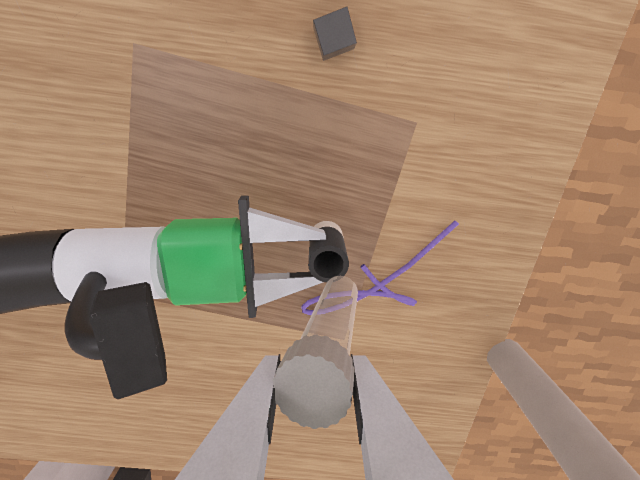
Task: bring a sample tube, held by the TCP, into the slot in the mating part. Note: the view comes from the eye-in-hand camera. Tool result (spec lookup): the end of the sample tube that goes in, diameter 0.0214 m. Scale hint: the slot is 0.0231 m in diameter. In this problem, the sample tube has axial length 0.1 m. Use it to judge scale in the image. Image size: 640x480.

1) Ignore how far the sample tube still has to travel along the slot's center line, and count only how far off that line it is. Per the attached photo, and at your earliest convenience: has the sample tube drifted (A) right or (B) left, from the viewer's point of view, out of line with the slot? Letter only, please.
A
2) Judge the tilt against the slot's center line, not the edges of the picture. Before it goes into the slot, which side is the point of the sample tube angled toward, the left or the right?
It's angled toward the right.
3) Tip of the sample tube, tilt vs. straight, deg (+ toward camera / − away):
-12.2°
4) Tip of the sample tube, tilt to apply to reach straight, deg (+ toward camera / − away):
12.2°
